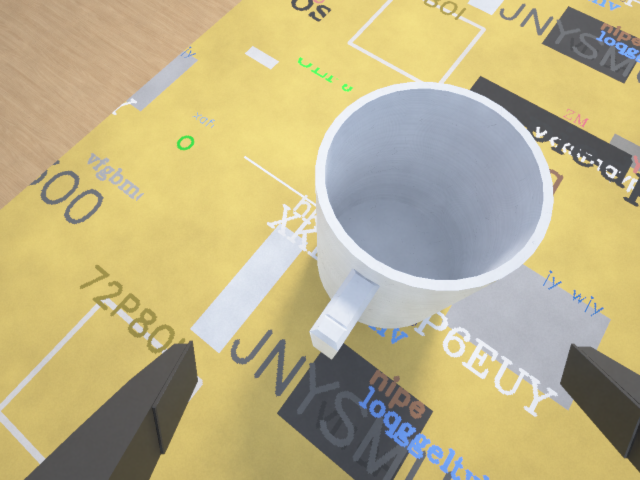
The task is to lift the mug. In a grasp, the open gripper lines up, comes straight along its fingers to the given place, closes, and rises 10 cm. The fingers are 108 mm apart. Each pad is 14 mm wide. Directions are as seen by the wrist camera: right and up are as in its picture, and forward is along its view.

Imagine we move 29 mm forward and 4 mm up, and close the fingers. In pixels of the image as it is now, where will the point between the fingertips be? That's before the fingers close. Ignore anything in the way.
(367, 325)

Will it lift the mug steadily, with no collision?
Yes

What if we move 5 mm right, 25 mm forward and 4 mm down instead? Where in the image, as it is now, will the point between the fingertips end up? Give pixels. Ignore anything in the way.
(383, 349)

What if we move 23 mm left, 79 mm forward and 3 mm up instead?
(310, 304)

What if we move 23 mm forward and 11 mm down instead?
(369, 371)

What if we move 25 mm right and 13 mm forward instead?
(449, 349)
